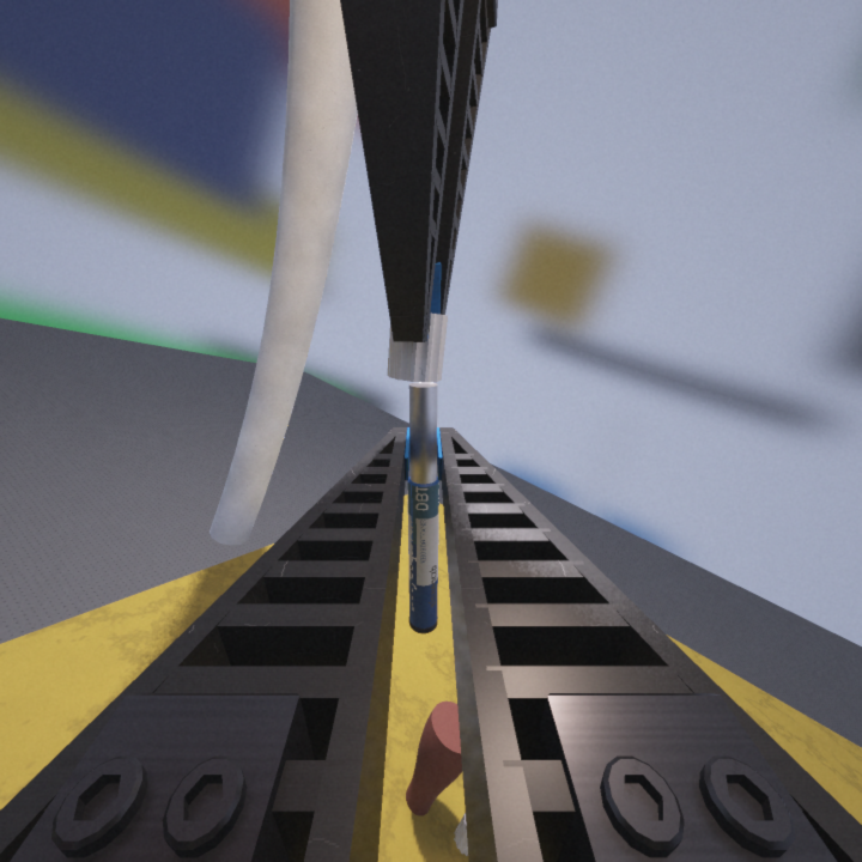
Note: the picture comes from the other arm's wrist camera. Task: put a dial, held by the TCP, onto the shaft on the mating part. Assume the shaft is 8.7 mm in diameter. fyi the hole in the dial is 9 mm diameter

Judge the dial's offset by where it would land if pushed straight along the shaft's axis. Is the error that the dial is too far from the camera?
No

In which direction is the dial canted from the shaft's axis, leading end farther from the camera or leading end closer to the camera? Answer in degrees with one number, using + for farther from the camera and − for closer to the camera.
-1

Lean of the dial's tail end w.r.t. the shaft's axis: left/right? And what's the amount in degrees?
5° right

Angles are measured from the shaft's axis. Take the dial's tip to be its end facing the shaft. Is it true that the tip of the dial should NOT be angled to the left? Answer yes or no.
yes

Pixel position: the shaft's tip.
(423, 384)

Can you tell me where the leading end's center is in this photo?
(414, 377)

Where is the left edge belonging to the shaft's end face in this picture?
(409, 384)

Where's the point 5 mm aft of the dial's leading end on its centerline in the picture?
(415, 360)

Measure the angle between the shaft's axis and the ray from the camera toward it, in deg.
80

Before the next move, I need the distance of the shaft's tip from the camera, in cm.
11.0 cm

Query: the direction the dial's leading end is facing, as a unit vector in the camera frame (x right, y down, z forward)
[-0.09, 0.95, 0.28]

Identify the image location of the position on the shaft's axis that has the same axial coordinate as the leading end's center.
(423, 375)

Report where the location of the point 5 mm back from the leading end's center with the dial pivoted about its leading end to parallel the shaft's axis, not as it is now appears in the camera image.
(414, 360)

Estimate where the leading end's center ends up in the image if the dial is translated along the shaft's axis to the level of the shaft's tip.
(414, 387)
